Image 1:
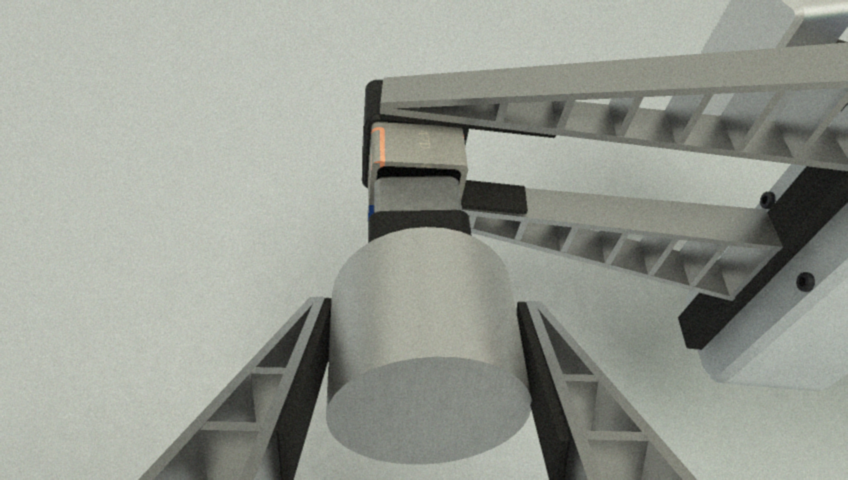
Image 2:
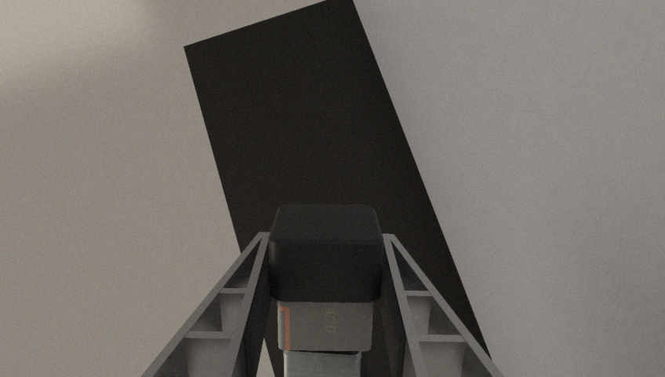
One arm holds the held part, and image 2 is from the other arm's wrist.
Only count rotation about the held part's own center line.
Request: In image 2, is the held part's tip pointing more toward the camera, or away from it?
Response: toward

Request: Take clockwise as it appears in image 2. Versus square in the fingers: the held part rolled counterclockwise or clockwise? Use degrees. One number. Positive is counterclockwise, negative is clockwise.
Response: +2

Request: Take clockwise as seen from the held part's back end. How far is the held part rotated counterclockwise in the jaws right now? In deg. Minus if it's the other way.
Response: -2
